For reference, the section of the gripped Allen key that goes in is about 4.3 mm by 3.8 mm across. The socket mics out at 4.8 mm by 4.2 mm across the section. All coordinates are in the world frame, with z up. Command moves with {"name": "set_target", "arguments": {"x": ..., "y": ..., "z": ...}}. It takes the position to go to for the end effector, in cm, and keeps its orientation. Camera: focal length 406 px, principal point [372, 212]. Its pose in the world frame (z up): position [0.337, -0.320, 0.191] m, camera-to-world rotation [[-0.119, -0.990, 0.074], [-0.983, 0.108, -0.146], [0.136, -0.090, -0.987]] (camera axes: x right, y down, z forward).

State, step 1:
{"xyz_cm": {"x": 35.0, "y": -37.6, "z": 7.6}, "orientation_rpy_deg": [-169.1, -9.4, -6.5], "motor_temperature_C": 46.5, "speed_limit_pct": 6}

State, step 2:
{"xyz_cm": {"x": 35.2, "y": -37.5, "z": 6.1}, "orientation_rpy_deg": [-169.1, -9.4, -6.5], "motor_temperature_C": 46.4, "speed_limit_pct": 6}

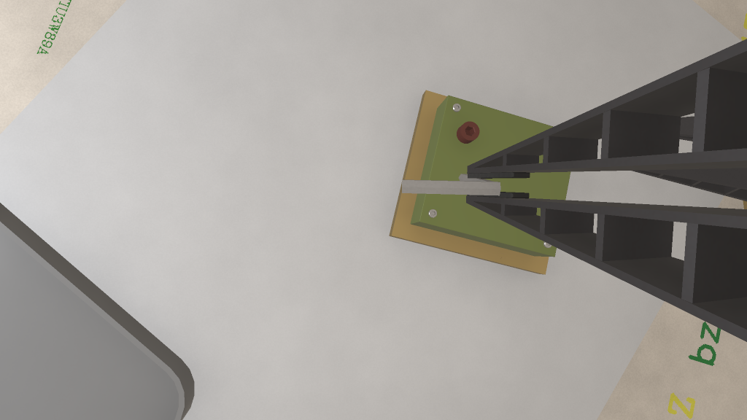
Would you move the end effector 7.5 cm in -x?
{"name": "set_target", "arguments": {"x": 27.7, "y": -37.5, "z": 6.1}}

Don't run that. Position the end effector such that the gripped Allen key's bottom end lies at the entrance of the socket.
{"name": "set_target", "arguments": {"x": 37.6, "y": -38.6, "z": 5.0}}

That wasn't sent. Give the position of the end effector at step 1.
{"x": 35.0, "y": -37.6, "z": 7.6}
